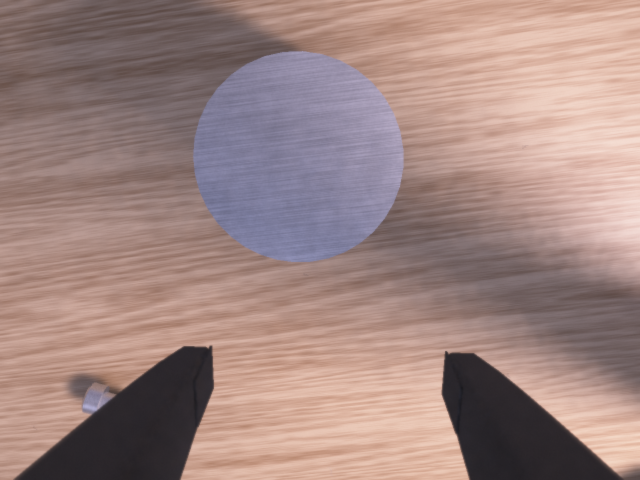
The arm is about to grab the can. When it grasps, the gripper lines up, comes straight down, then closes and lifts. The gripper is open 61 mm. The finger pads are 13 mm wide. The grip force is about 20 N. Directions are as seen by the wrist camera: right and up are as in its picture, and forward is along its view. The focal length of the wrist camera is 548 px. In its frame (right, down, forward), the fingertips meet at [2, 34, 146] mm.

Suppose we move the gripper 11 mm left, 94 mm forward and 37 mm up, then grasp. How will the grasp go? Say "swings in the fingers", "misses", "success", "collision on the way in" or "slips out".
slips out

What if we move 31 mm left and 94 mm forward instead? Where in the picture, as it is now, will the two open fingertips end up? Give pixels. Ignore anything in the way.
[184, 317] and [323, 320]

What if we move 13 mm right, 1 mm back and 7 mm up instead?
[262, 342] and [494, 348]

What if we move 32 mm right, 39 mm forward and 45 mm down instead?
[330, 472] and [512, 477]

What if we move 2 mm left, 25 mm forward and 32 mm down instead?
[223, 452] and [420, 457]

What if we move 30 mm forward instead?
[231, 345] and [422, 350]

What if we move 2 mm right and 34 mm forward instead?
[239, 343] and [425, 347]
